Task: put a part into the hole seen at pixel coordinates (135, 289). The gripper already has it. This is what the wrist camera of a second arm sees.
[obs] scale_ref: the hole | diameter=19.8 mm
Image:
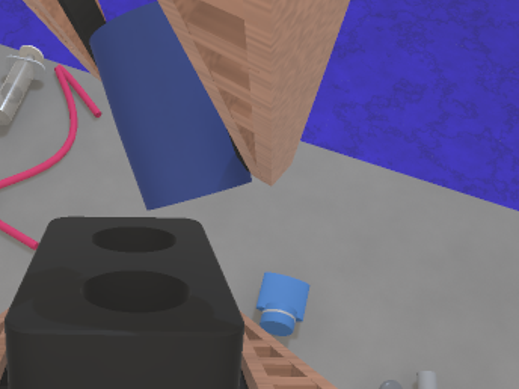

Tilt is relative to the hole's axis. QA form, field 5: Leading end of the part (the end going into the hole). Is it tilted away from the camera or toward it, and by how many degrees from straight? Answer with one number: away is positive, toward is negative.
-13°

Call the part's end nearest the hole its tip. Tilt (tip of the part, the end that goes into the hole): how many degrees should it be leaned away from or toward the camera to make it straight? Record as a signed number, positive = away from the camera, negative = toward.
13°

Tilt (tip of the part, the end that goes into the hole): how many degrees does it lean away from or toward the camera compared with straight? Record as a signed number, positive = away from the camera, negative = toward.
-13°

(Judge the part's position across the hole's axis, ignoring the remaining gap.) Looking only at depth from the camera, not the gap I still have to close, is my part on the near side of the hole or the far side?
It's on the near side.

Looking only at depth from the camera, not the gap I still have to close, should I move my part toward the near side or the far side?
Toward the far side.

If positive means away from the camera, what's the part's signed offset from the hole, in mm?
-7.2 mm

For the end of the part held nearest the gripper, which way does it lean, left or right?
left

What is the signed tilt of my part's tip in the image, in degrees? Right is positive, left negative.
17°

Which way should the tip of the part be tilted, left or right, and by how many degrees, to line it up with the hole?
Left, 17 degrees

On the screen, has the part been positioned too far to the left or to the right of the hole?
It has been positioned too far to the right.

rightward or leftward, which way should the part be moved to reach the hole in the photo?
leftward

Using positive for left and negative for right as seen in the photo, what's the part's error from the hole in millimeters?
-9.9 mm
